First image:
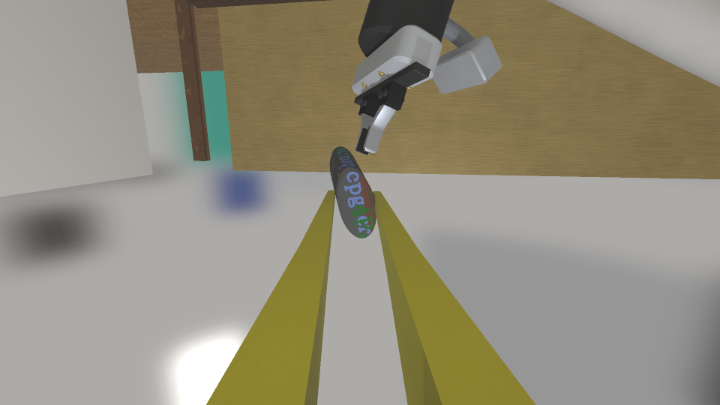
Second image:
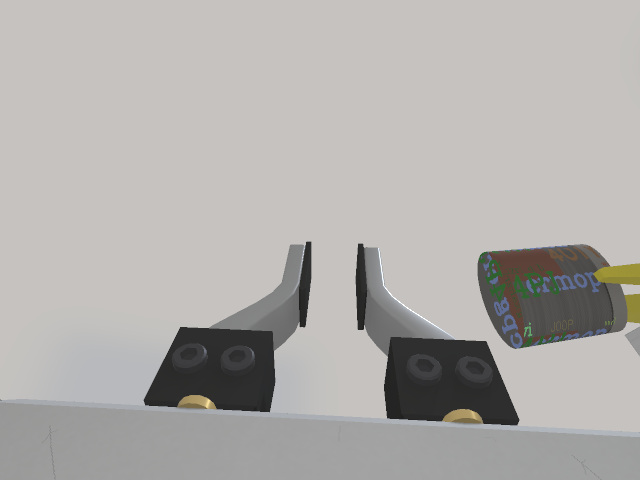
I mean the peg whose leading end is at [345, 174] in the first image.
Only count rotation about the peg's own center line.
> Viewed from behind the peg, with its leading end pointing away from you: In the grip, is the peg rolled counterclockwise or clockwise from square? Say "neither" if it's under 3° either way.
counterclockwise

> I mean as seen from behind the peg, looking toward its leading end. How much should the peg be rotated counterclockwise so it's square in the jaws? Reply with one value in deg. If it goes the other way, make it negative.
-13
